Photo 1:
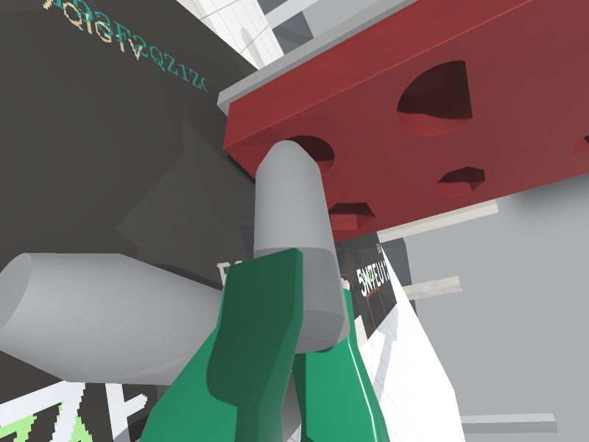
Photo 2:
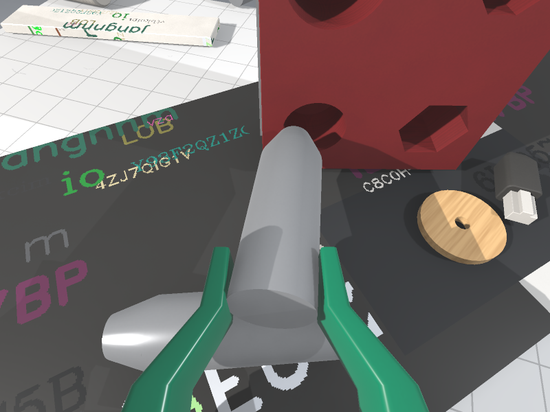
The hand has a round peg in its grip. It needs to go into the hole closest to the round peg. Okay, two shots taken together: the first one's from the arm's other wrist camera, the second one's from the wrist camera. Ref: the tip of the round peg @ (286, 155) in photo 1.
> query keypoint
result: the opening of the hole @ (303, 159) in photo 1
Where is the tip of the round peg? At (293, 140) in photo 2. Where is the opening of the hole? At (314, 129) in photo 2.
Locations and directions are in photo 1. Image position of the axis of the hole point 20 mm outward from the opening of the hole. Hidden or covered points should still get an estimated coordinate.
(304, 191)

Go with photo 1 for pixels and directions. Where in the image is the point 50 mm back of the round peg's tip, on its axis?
(293, 235)

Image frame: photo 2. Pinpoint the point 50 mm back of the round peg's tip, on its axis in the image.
(283, 217)

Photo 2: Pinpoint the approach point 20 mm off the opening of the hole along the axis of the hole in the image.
(317, 159)

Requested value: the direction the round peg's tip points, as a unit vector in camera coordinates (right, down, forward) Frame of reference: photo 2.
[0.12, -0.74, 0.66]

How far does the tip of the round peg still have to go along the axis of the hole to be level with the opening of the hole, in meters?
0.0039 m

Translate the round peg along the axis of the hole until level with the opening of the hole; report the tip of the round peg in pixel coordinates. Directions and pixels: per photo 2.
(293, 134)

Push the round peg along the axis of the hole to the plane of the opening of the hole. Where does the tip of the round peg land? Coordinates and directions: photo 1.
(286, 149)

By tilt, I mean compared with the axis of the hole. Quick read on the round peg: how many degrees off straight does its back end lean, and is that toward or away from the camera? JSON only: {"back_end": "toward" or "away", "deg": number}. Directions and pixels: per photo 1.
{"back_end": "toward", "deg": 10}

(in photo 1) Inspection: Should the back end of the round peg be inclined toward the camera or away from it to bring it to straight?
The back end should be inclined 10° away from the camera.

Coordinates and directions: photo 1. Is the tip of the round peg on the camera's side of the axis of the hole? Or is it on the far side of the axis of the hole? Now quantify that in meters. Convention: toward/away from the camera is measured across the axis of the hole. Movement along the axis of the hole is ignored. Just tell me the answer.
camera's side, 0.0069 m

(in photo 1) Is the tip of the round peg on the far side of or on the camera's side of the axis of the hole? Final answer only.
camera's side

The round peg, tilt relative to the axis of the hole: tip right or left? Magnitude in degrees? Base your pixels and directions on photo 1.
left, 3°

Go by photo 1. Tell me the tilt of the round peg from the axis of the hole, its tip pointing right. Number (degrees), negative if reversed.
-3

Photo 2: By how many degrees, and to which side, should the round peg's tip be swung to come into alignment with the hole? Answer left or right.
6 degrees, left

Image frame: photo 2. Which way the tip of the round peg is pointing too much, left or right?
It points too much to the right.
